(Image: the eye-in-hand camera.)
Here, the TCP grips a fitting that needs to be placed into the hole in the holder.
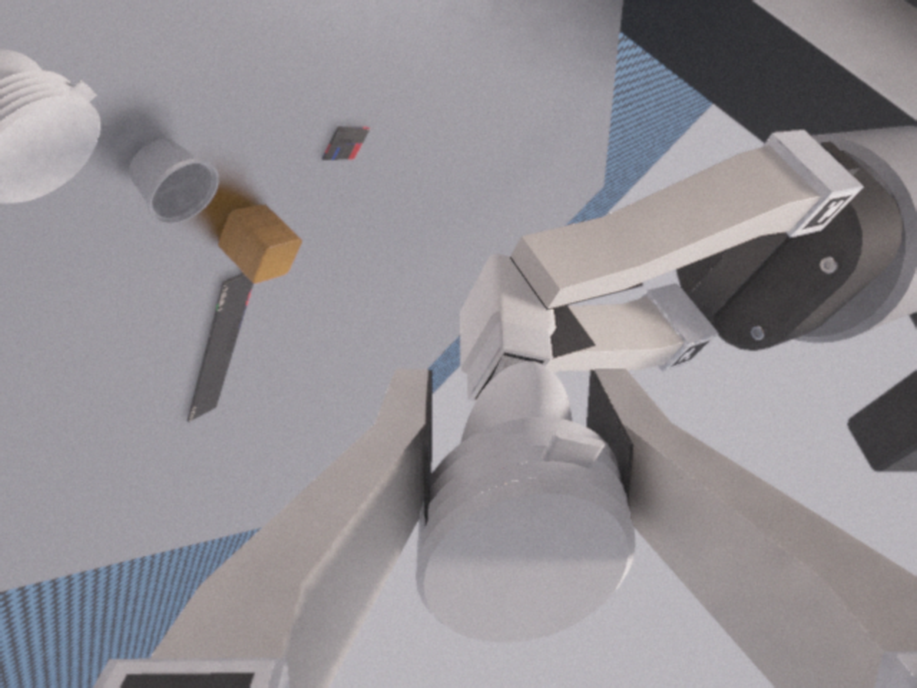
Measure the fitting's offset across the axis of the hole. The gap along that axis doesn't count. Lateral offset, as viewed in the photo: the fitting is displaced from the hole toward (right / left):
Left
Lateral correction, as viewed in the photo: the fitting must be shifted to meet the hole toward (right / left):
Right
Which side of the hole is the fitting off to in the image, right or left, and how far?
Left, 0.7 mm
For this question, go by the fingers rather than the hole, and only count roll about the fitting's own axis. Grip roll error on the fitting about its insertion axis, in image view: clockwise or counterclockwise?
clockwise
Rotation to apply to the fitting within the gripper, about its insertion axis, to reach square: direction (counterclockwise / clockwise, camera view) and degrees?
counterclockwise, 17°
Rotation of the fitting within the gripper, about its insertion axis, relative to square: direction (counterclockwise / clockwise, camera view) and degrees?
clockwise, 17°
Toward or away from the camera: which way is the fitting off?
Toward the camera
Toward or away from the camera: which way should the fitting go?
Away from the camera
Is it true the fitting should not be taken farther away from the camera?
No
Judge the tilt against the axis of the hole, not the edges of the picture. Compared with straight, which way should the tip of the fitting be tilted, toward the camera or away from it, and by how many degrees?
Toward the camera, 14°
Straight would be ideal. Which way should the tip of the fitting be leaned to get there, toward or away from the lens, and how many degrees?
Toward the lens, 14°
